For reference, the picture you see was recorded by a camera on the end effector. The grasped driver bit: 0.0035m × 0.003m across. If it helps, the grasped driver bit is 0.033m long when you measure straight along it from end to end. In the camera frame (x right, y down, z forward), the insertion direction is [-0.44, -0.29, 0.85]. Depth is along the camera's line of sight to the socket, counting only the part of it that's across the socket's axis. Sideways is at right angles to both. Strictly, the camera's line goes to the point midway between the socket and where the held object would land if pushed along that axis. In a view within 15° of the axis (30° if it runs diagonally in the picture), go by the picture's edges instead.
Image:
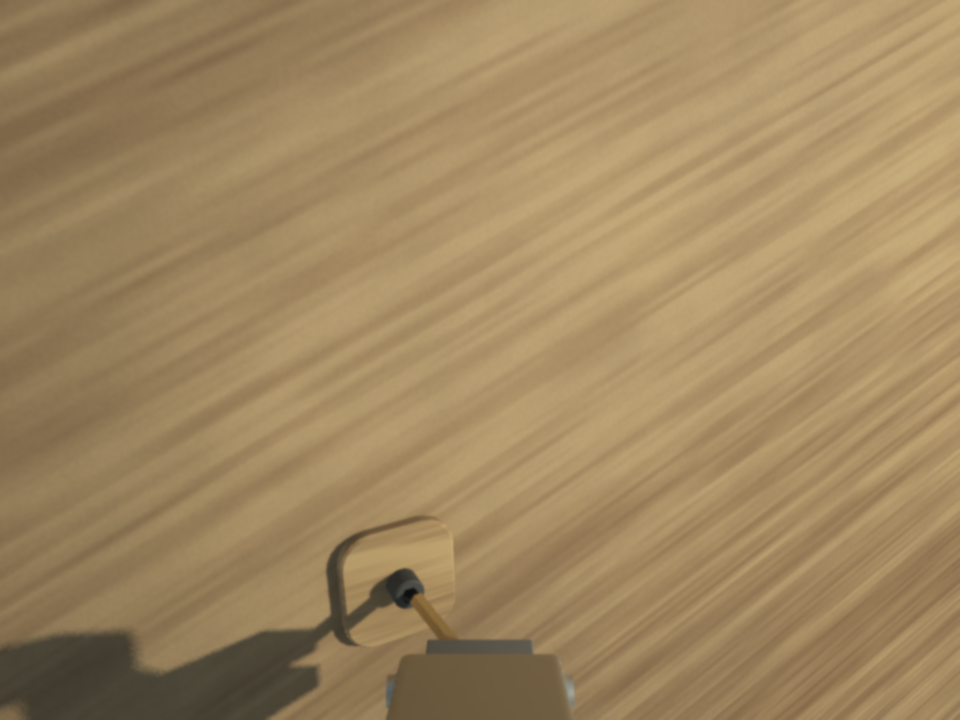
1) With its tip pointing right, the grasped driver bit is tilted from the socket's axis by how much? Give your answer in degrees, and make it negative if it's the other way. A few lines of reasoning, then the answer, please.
Tip at [417, 599]
10 mm back along its center line: [440, 628]
If it were straight, that would be at [435, 627]
The difference has a component of 3.1 px right
At about 5.13 px/mm, that's 3.1 / 5.13 = 0.6 mm
Its back end leans asin(0.6 / 10) = 3° that way, so its tip points left
=> -3
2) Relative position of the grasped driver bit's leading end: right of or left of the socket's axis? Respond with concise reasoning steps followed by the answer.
Tip at [417, 599], socket at [410, 595]
Gap along the axis ≈ 2.0 mm
Pushed straight in, it lands at [413, 594]
Its miss has a component of 3.7 px right
Scale that way ≈ 4.83 px/mm
Offset = 3.7 / 4.83 = 0.8 mm
=> Right
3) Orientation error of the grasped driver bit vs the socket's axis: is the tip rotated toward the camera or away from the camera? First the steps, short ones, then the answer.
If it were straight, the grasped driver bit would be seen about 41° from end-on
It's seen about 47° from end-on
Its back end leans 47 - 41 = 6° away from the camera, so its tip points toward the camera
=> Toward
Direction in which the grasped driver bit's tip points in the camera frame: [-0.53, -0.35, 0.78]
